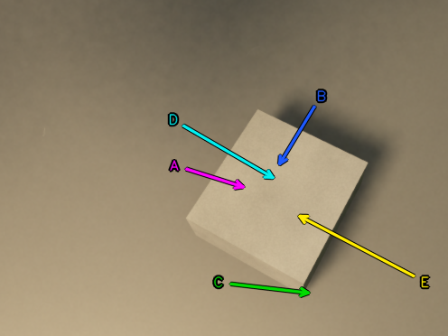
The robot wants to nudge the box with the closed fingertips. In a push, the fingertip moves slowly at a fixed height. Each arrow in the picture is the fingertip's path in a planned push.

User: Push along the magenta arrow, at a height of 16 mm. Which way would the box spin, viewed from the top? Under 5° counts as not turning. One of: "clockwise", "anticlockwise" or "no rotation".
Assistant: no rotation
